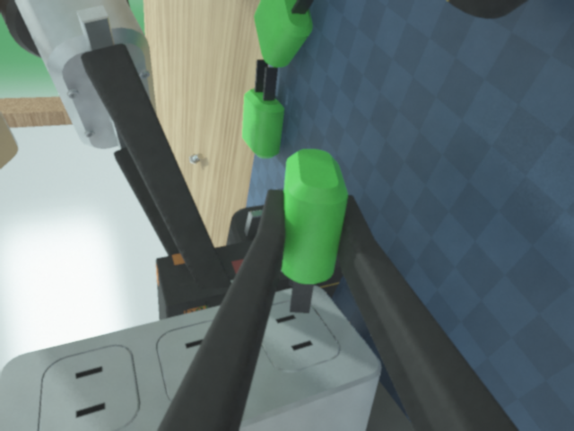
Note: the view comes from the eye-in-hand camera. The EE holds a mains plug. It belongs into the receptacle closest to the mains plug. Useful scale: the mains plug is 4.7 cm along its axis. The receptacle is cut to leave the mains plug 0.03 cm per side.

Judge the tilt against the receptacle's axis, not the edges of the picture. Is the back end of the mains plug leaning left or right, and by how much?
Right, 1.5°

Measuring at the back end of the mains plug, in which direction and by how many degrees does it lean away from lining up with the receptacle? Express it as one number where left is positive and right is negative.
-1.5°

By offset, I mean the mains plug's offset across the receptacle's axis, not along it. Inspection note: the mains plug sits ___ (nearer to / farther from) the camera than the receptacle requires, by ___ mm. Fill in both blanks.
Farther from, 5.3 mm

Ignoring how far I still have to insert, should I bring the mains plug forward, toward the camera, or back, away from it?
I should bring it forward.

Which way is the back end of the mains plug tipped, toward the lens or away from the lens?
Toward the lens

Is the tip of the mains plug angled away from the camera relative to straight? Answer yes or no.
yes

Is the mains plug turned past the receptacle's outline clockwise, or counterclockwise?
clockwise

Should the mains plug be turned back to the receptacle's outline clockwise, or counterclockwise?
counterclockwise

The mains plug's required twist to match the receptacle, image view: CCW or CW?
CCW
